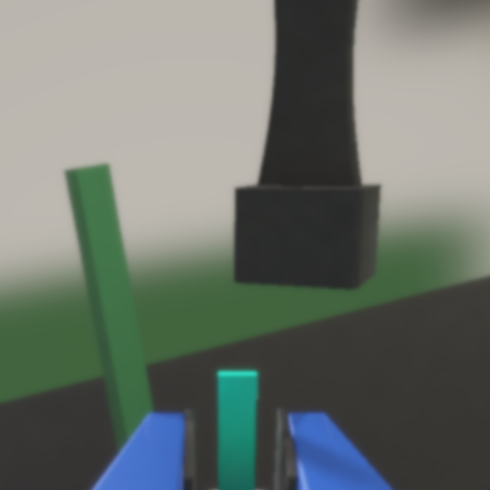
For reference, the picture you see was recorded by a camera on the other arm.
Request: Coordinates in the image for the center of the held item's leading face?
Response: (305, 279)

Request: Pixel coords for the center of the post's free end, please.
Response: (237, 373)

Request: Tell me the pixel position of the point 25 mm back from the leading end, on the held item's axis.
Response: (313, 68)

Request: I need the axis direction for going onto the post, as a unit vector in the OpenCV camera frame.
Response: [0.01, 0.95, 0.32]

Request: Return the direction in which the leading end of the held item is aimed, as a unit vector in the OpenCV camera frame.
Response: [0.01, 0.95, 0.32]

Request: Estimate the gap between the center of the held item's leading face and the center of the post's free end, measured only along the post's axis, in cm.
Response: 1.2 cm

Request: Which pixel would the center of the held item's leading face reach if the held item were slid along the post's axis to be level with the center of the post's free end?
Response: (302, 372)

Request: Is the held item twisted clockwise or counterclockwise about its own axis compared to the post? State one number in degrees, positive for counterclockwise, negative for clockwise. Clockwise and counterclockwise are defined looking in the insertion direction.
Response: -21

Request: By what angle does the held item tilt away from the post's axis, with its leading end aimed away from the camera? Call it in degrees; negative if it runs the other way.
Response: 0

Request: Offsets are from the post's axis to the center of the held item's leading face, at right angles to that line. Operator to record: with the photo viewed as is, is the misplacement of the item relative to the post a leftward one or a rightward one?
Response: Rightward

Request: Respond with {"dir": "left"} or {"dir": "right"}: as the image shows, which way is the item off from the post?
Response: {"dir": "right"}

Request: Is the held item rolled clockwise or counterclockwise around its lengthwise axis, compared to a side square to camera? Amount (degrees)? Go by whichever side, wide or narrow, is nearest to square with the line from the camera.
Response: clockwise, 15°
